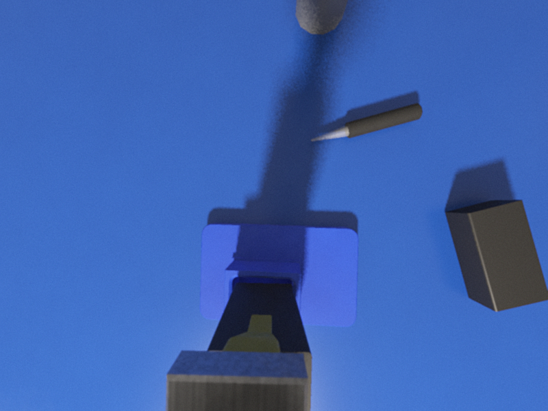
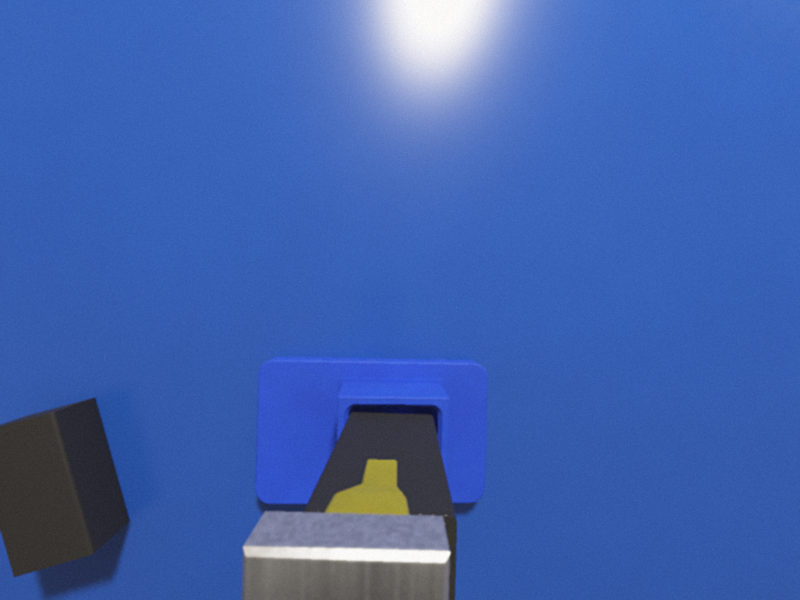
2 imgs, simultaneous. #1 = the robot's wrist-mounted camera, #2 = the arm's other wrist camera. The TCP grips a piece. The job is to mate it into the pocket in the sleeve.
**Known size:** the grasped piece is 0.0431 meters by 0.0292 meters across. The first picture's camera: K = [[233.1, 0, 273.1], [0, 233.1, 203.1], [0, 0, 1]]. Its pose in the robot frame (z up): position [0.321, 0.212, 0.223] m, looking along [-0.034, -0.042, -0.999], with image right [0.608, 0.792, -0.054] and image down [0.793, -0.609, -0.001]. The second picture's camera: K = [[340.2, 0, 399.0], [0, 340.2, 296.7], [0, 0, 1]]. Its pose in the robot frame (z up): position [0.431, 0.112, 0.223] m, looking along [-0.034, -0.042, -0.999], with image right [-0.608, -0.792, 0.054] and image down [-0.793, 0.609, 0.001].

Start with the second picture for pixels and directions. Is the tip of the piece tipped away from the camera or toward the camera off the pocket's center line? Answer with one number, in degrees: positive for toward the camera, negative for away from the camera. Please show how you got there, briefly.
Tip at [390, 441]
10 mm back along its center line: [389, 450]
If it were straight, that would be at [391, 450]
The difference has a component of 0.2 px toward the camera
At about 2.07 px/mm, that's 0.2 / 2.07 = 0.1 mm
Its rear end leans asin(0.1 / 10) = 1° that way, so its tip points away from the camera
Answer: -1

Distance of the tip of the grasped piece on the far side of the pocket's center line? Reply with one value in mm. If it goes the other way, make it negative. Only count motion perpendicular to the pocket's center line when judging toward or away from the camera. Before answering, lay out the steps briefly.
The second picture: tip at [390, 441], pocket at [393, 440]
The first picture: tip at [263, 302], pocket at [261, 300]
Let g be the gap along the axis, d the offset away from the second picture's camera, and s the offset to the right in the second picture
s ≈ -1.4 mm
In the second picture it looks 0.8 mm out along the axis: 0.39 g + 0.92 d + 0.01 s = 0.8
In the first picture it looks 1.0 mm out along the axis: 0.39 g - 0.87 d + 0.29 s = 1.0
Solving: g = 2.9 mm, d = -0.3 mm
Answer: -0.3

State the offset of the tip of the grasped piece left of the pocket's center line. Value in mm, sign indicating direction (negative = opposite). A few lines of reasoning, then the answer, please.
Tip at [390, 441], pocket at [393, 440]
Gap along the axis ≈ 2.8 mm
Pushed straight in, it lands at [390, 439]
Its miss has a component of 2.6 px left
Scale that way ≈ 1.92 px/mm
Offset = 2.6 / 1.92 = 1.4 mm
Answer: 1.4

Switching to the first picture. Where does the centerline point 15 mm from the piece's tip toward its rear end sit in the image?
[262, 311]

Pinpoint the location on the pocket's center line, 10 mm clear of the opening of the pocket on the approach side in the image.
[260, 306]

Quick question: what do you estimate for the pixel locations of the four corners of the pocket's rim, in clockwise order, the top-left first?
[231, 277], [293, 280], [292, 324], [230, 320]

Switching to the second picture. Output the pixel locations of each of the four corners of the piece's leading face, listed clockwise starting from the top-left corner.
[349, 412], [433, 414], [431, 472], [347, 468]

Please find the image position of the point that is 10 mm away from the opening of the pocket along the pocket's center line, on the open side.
[393, 448]

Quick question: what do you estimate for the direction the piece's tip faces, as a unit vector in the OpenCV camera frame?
[0.02, 0.00, 1.00]

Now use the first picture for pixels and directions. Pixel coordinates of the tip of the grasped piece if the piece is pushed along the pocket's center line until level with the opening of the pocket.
[263, 301]

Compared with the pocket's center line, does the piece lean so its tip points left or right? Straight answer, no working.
Left

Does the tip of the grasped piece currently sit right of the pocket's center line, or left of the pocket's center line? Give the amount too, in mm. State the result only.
Right, 1.4 mm
